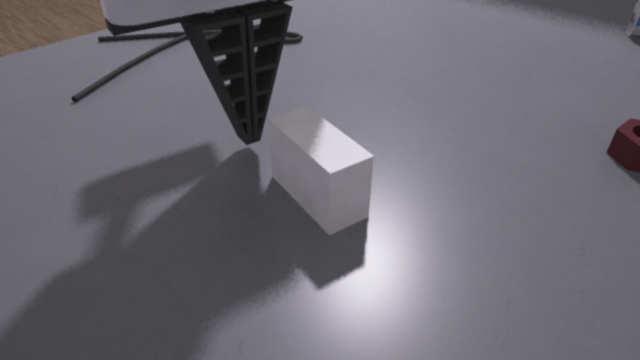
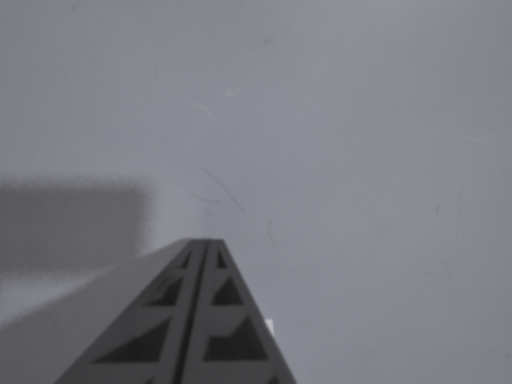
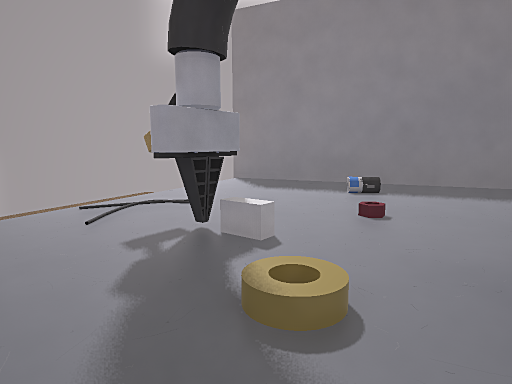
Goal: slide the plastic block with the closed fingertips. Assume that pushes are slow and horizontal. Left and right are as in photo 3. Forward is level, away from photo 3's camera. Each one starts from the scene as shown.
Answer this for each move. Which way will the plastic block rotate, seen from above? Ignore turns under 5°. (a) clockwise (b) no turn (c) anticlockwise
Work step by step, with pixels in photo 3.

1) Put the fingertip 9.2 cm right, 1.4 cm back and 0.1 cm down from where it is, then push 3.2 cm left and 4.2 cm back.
Center of mass: (246, 217)
Path: (279, 224) to (250, 234)
Looking along the push, its line passes 1.9 cm left of the center of mass.
Pushing on the left turns it clockwise.
Answer: a

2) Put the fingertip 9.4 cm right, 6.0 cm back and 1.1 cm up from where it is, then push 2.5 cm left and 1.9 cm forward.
Center of mass: (246, 217)
Path: (284, 224) to (259, 219)
The line of the push goes through the center of mass.
That leaves almost no lever to turn it.
Answer: b

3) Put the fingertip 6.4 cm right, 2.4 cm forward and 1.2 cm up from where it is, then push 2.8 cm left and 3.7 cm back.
Center of mass: (246, 217)
Path: (255, 207) to (230, 213)
Looking along the push, its line passes 2.6 cm right of the center of mass.
Pushing on the right turns it counterclockwise.
Answer: c
